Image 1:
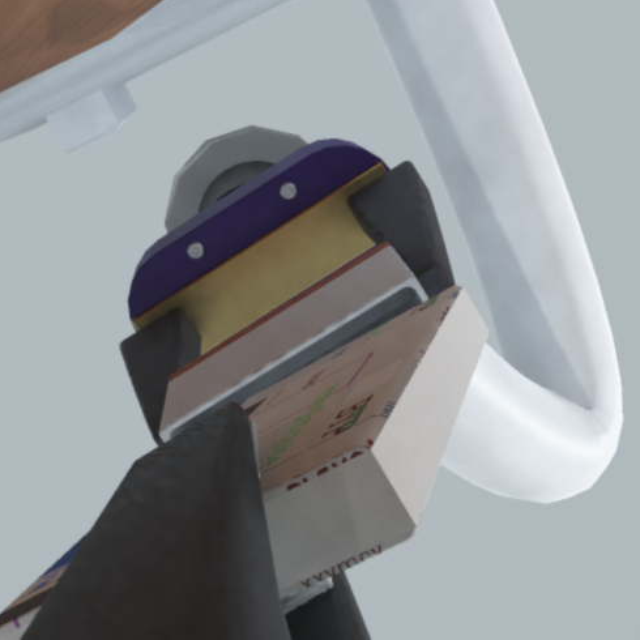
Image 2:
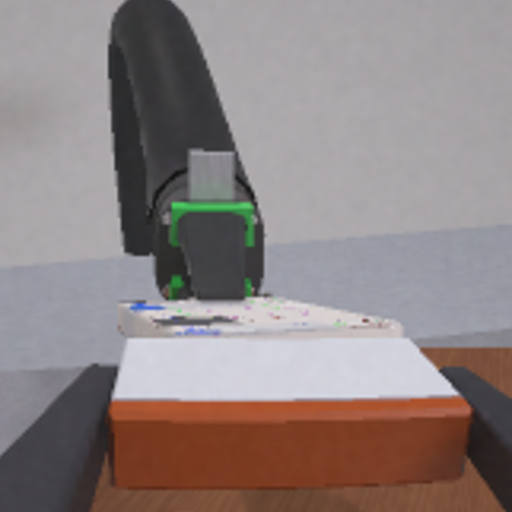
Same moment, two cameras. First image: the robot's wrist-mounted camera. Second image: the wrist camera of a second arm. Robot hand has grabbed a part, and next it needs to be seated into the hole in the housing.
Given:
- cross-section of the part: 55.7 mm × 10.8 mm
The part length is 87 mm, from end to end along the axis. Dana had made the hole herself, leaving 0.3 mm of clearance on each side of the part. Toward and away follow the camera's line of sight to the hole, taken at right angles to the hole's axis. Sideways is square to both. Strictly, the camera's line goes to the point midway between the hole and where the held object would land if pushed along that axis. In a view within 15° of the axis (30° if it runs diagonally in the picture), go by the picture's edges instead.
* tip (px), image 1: (340, 381)
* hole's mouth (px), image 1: (302, 383)
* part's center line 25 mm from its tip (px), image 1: (308, 422)
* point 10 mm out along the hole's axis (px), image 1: (305, 399)
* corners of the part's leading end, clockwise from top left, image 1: (203, 423), (460, 281), (492, 335), (232, 471)
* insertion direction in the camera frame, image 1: [-0.01, -0.22, 0.98]
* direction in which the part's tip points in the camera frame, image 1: [0.29, -0.18, 0.94]
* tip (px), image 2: (296, 351)
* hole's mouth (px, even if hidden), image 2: (269, 370)
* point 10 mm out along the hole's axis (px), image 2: (265, 354)
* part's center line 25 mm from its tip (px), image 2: (259, 337)
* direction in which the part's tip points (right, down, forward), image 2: [0.28, 0.01, -0.96]
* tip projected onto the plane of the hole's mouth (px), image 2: (306, 374)
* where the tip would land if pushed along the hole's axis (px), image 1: (333, 358)
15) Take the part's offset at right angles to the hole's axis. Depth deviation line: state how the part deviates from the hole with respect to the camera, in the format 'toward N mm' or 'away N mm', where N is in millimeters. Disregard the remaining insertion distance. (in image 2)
away 4 mm
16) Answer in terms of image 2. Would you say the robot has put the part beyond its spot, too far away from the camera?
Yes
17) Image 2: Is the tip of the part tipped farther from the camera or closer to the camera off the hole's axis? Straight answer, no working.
closer
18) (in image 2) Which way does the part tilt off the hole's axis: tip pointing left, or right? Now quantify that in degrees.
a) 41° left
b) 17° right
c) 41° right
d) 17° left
b
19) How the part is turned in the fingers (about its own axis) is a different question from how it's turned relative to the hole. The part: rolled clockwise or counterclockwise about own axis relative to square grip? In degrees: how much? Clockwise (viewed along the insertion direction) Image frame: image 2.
1° counterclockwise
